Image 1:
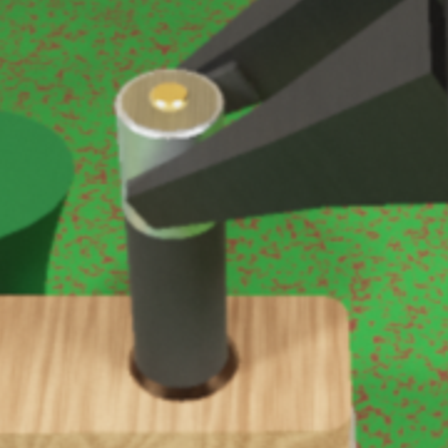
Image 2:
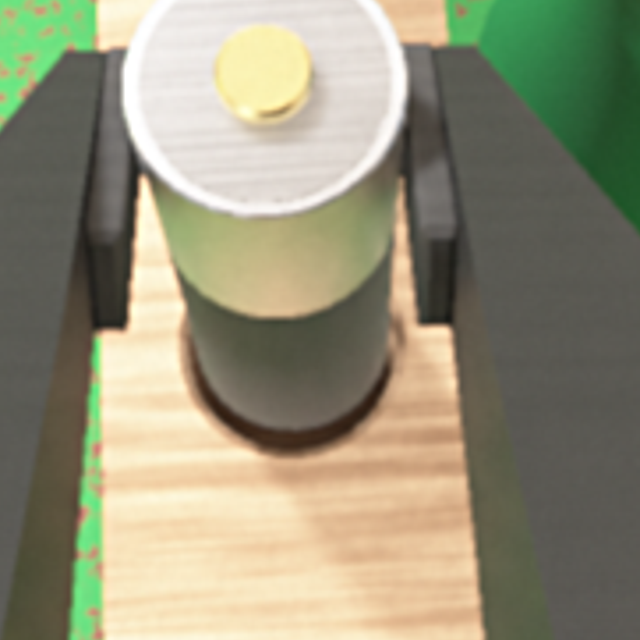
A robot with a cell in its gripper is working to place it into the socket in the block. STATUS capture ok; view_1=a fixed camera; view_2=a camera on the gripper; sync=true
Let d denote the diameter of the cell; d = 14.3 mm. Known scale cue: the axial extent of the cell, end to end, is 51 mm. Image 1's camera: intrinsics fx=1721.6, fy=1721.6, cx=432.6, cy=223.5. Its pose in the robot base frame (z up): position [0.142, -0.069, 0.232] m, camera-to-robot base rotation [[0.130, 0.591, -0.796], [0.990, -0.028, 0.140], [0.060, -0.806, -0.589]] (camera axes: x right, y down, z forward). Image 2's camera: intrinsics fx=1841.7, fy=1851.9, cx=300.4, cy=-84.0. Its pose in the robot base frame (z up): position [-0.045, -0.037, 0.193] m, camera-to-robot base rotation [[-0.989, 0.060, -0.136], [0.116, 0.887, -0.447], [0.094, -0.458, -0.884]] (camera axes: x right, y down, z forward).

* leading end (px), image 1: x=181, y=354
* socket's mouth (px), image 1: x=183, y=360
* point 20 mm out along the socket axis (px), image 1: x=179, y=268
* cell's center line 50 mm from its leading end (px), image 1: x=169, y=100
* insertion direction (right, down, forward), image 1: [-0.07, 0.73, 0.68]
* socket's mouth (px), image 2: x=291, y=341
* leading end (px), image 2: x=292, y=332
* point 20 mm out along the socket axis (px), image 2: x=282, y=264
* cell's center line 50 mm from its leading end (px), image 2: x=264, y=78
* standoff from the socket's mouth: 1 mm
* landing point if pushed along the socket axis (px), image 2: x=292, y=336
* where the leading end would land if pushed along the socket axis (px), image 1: x=181, y=360
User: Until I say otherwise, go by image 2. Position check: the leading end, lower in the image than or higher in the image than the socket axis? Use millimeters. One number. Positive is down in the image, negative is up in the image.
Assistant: 0
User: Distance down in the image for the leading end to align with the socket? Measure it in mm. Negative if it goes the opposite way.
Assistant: 0
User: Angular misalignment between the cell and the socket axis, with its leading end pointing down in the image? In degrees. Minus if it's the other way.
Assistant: 0
